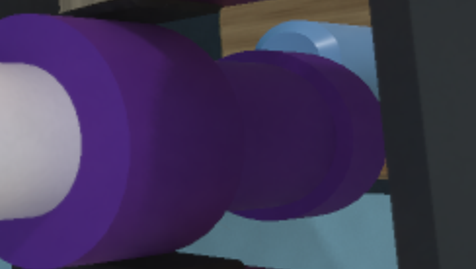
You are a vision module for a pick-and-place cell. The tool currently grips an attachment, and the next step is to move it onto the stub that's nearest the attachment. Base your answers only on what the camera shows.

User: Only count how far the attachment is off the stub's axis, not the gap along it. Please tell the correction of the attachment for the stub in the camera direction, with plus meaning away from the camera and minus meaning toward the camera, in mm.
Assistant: +1 mm

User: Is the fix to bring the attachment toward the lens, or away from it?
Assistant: Away from the lens, 1 mm.

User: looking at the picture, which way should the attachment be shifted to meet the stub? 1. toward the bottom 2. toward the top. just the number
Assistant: 2

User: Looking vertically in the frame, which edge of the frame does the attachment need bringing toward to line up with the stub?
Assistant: The top edge
